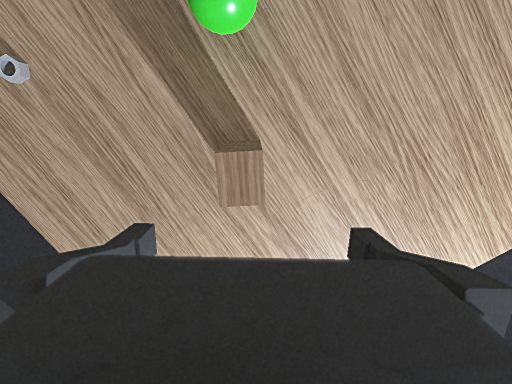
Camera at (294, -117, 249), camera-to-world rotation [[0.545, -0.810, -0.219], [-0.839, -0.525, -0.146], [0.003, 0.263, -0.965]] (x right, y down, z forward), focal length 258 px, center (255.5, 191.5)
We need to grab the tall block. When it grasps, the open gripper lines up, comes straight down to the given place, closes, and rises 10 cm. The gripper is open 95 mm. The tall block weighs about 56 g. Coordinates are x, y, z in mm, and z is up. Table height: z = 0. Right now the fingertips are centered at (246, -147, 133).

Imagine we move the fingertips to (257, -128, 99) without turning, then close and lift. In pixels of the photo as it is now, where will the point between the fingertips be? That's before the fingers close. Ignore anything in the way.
(237, 185)

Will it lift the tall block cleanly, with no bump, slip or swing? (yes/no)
no
